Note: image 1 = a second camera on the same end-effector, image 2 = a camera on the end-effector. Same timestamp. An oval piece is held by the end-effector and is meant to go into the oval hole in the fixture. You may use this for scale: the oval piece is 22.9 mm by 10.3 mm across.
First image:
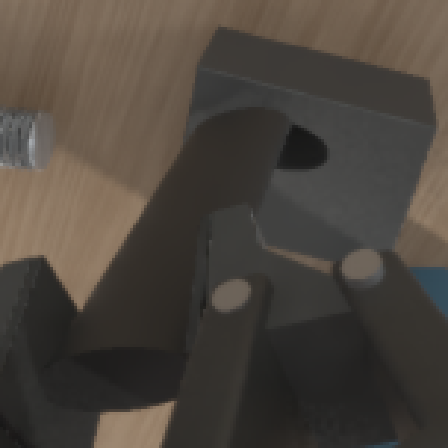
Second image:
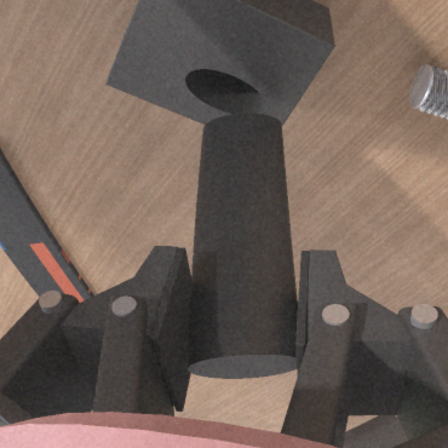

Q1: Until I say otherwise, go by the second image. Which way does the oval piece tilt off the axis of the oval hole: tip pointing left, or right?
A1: left

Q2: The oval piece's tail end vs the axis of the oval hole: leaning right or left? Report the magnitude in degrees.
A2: right, 3 degrees

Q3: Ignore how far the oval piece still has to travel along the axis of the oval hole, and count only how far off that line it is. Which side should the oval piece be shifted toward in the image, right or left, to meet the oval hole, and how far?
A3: Left, 6 mm

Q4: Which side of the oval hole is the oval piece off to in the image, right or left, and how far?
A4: Right, 6 mm

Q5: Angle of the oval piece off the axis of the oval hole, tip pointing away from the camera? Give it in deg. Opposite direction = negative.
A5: -2

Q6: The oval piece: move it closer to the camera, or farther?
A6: Closer

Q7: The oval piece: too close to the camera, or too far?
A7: Too far

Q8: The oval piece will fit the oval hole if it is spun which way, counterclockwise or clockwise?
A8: clockwise

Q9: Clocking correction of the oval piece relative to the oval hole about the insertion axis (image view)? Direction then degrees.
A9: CW 30 deg
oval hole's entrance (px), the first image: [274, 143]
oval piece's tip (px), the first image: [239, 131]
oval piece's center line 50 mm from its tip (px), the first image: [172, 267]
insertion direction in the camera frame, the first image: [0.10, -0.45, 0.89]
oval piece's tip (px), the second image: [242, 127]
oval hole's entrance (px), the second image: [225, 93]
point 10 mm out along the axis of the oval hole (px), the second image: [222, 112]
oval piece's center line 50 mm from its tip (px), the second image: [242, 267]
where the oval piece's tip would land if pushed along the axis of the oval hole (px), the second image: [243, 114]
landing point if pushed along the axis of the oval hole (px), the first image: [244, 117]

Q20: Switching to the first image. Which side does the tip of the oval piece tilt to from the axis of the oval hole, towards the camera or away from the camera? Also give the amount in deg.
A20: 0 degrees

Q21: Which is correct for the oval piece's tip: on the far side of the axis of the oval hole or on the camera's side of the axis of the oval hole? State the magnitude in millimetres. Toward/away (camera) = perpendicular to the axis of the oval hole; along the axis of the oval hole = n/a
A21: camera's side, 4 mm
